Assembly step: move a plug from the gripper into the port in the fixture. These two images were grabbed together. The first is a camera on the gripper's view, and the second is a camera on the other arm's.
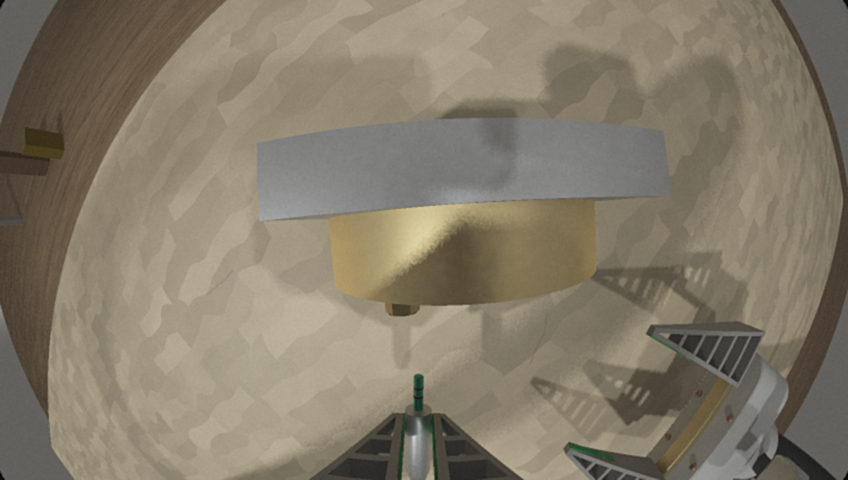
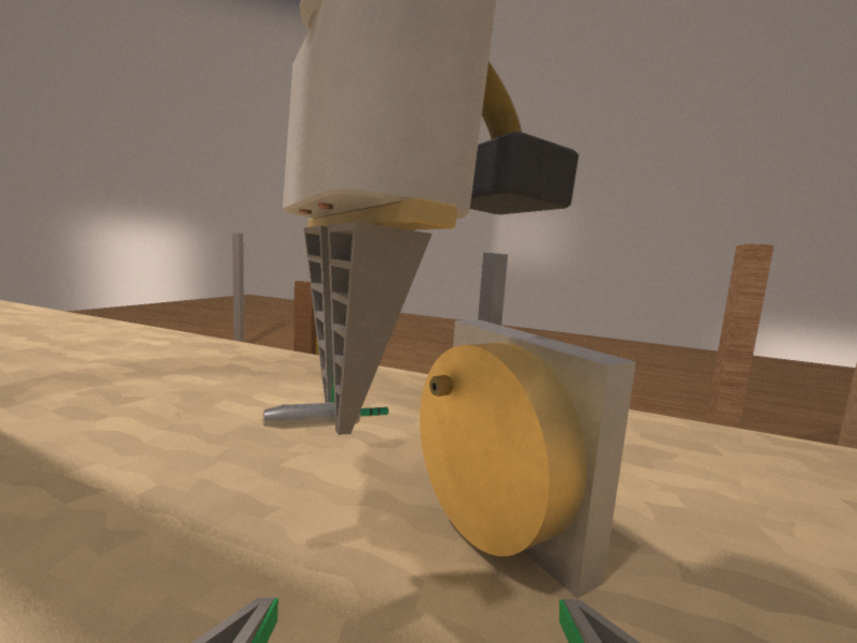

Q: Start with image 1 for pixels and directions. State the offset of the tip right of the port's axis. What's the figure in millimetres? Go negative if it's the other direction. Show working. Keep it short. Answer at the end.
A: Tip at (418, 375), port at (402, 311)
Gap along the axis ≈ 25.2 mm
Pushed straight in, it lands at (412, 304)
Its miss has a component of 10.0 px right
Scale that way ≈ 3.39 px/mm
Offset = 10.0 / 3.39 = 2.9 mm
Final answer: 2.9

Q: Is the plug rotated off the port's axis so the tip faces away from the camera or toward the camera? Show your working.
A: Tip at (418, 375)
30 mm back along its center line: (418, 443)
If it were straight, that would be at (425, 440)
The difference has a component of 3.0 px toward the camera
At about 1.7 px/mm, that's 3.0 / 1.7 = 1.8 mm
Its back end leans asin(1.8 / 30) = 3° that way, so its tip points away from the camera
Final answer: away

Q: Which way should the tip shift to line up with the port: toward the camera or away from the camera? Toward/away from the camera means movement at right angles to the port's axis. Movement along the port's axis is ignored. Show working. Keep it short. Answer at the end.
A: Image 1: tip at (418, 375), port at (402, 311)
Image 2: tip at (387, 410), port at (434, 386)
Let g be the gap along the axis, d the offset away from image 1's camera, and s the offset to the right in image 1
s ≈ 2.9 mm
In image 1 it looks 21.9 mm out along the axis: 0.95 g - 0.3 d + 0.01 s = 21.9
In image 2 it looks 7.6 mm across the axis (down is positive): 0.91 d + 0.42 s = 7.6
Solving: g = 25.2 mm, d = 7.0 mm
Final answer: toward

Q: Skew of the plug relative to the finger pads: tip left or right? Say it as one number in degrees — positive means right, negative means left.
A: 0

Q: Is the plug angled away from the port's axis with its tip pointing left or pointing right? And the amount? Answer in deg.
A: right, 5 deg

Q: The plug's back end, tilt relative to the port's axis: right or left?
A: left
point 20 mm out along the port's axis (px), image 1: (409, 372)
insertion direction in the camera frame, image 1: [-0.07, -0.99, -0.07]
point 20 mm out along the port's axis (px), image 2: (396, 391)
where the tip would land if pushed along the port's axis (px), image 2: (436, 402)

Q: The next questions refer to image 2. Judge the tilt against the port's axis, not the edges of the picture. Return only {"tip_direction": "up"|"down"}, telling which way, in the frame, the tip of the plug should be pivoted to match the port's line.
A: {"tip_direction": "up"}
